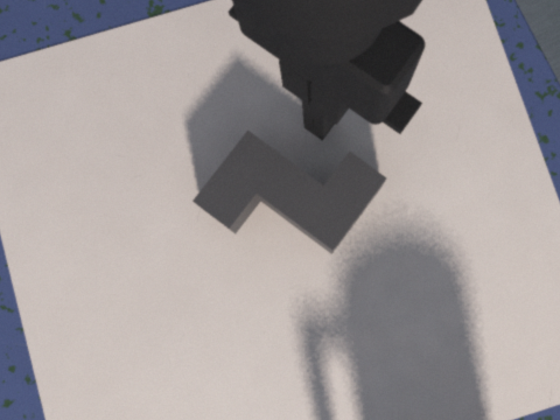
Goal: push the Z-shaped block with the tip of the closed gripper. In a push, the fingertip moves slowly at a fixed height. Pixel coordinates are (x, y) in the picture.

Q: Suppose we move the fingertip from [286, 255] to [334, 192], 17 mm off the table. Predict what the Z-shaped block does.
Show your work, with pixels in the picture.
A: In the picture, it goes mostly up.
The center of mass is at [290, 193].
The push's line passes right of the center of mass.
Pushing up, right of the center of mass, turns it counterclockwise.
Answer: It slides, and turns counterclockwise by about 40° (seen from above).
